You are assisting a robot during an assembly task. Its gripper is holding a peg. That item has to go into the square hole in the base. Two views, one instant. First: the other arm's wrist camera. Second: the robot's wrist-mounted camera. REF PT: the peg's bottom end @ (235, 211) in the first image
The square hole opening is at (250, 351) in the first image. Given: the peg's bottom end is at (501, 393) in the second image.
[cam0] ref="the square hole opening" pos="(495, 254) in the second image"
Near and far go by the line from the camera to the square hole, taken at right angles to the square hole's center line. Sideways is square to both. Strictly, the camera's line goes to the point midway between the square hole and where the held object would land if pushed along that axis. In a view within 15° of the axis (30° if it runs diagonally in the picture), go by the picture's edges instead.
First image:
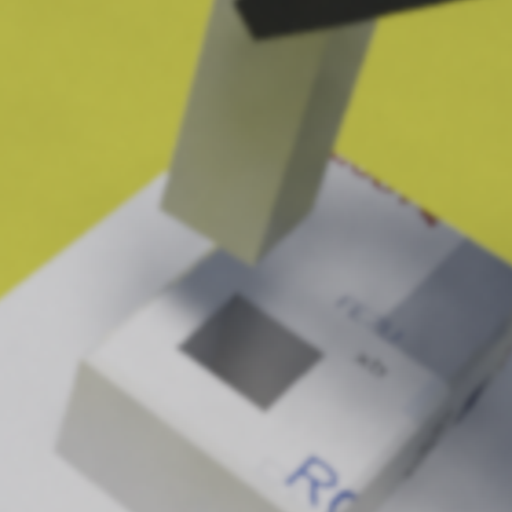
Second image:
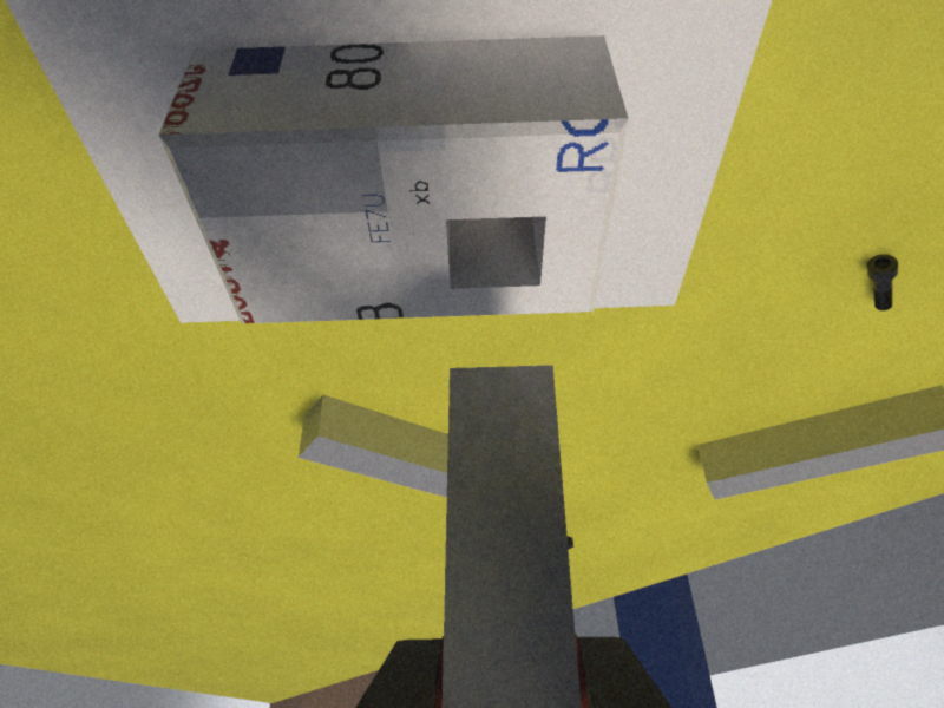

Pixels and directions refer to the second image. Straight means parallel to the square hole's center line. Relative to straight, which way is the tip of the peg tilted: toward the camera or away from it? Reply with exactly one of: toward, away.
toward
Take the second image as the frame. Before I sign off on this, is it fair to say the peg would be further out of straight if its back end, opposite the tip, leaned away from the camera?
Yes
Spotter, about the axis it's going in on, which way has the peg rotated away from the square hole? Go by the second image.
Counterclockwise
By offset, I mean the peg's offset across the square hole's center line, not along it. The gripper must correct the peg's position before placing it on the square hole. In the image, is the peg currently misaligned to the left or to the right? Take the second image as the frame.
To the left
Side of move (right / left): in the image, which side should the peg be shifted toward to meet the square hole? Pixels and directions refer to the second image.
Right
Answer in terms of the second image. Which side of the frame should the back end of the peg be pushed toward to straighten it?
Right
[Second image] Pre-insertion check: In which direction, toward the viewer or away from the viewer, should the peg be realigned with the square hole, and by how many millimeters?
Toward the viewer, 12 mm
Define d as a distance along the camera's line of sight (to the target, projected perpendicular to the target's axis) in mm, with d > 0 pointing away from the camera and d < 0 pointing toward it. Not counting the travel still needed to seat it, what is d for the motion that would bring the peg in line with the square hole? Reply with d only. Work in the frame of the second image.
-12
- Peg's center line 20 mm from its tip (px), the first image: (260, 127)
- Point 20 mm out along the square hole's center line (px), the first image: (277, 282)
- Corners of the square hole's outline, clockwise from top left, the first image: (174, 347), (237, 292), (326, 354), (265, 413)
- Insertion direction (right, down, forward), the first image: [-0.10, 0.71, 0.70]
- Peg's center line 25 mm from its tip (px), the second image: (505, 505)
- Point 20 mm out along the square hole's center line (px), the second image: (500, 322)
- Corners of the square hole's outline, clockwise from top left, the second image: (445, 219), (546, 216), (540, 285), (450, 288)
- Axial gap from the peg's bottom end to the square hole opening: 29 mm
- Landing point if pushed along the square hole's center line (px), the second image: (494, 292)
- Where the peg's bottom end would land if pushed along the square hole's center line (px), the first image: (199, 314)
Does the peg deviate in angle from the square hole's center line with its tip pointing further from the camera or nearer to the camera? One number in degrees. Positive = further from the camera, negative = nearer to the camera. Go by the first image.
-2.6
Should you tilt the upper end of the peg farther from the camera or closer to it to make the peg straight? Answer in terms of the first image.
closer
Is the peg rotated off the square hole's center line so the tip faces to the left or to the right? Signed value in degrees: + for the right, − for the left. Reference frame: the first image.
1.8
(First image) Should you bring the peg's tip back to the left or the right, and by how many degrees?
The left, 1.8°
